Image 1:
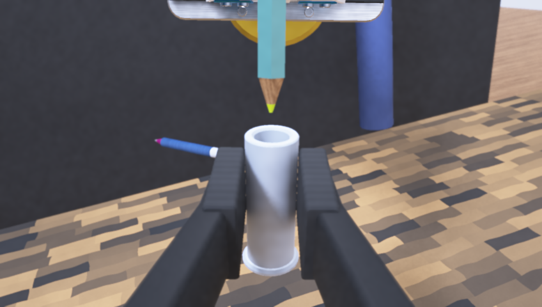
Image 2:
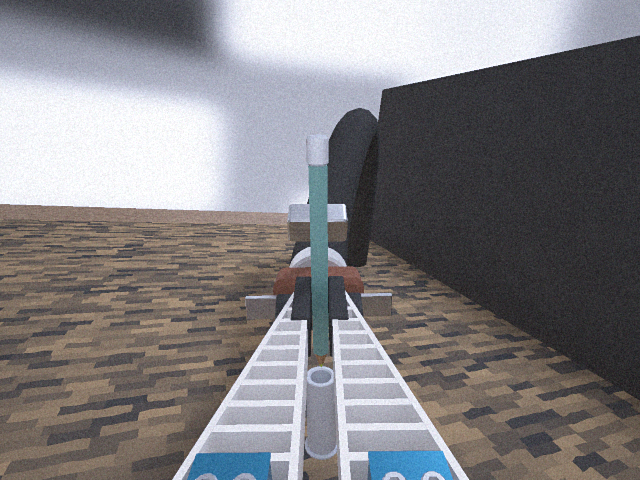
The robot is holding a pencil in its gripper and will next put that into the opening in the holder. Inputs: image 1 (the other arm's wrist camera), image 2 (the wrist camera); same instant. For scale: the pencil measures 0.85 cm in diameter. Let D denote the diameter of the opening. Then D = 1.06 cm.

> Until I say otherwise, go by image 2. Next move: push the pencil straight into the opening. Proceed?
No. Swing the pencil's back end 6° further from the camera, pivoting on its leading end. Shift the pencil 1 mm further from the camera. Then slide it straight in.
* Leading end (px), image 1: (270, 112)
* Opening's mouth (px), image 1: (271, 134)
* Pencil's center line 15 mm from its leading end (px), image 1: (271, 59)
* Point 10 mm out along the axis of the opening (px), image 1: (272, 101)
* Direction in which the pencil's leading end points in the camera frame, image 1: [-0.01, 0.95, 0.32]
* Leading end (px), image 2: (321, 366)
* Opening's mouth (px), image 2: (320, 375)
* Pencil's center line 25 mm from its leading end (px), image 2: (320, 325)
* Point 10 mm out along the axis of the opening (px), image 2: (320, 358)
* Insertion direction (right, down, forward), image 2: [0.02, 0.96, 0.28]
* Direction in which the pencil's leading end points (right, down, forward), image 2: [0.02, 0.92, 0.38]
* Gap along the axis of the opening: 6 mm
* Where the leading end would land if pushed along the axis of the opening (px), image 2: (321, 377)
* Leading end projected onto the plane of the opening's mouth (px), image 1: (270, 132)

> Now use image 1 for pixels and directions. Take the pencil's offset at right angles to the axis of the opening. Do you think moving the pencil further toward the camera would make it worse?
No

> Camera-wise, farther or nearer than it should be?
Farther
